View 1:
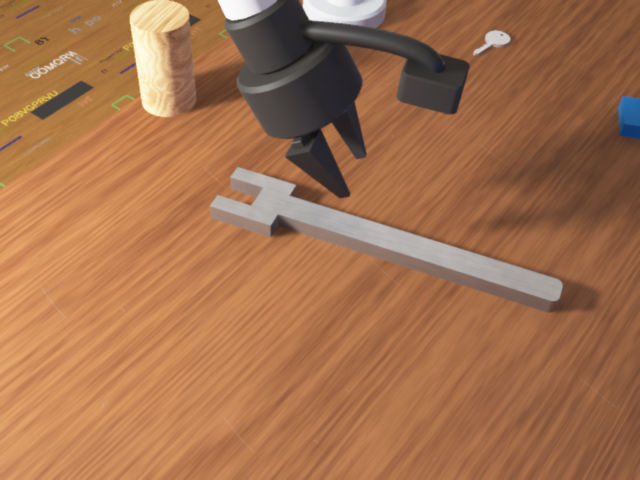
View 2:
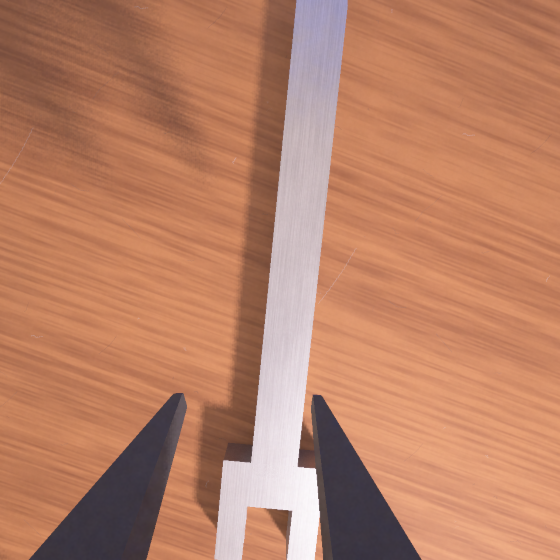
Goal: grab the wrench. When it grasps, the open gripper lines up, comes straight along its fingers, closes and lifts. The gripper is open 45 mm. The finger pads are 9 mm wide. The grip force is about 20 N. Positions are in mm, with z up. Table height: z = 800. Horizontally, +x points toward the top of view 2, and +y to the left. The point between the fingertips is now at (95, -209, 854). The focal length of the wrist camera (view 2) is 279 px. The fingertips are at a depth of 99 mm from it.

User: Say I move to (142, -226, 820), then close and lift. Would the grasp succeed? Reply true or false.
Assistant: false

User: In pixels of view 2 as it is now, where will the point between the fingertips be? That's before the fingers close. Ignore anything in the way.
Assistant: (293, 265)

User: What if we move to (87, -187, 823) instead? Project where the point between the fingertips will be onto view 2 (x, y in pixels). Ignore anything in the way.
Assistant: (209, 382)

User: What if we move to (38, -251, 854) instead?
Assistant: (363, 549)

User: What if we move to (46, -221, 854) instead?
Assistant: (283, 528)

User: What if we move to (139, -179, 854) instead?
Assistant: (161, 275)

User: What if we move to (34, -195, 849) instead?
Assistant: (215, 544)

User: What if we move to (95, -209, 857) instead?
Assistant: (247, 403)

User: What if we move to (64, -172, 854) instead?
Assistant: (148, 481)
